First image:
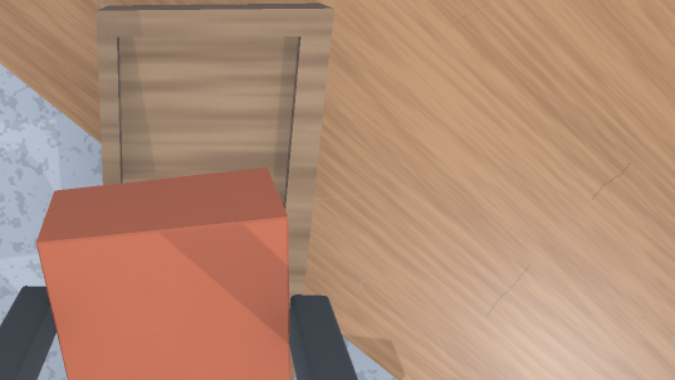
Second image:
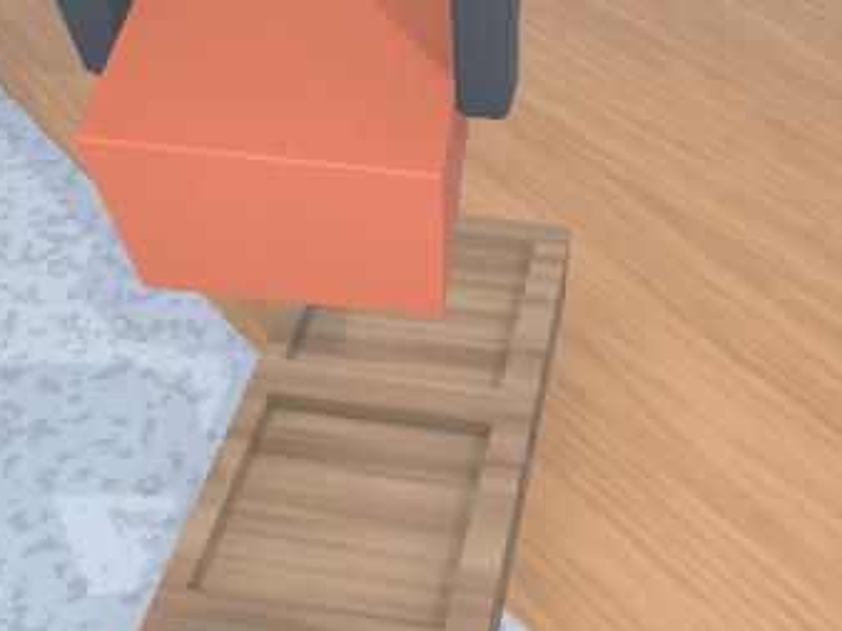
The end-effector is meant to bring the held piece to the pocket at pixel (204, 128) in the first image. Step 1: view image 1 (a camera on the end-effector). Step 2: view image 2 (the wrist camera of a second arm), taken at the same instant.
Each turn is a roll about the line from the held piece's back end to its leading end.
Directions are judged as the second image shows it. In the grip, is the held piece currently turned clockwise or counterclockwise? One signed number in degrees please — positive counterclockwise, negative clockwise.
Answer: 6
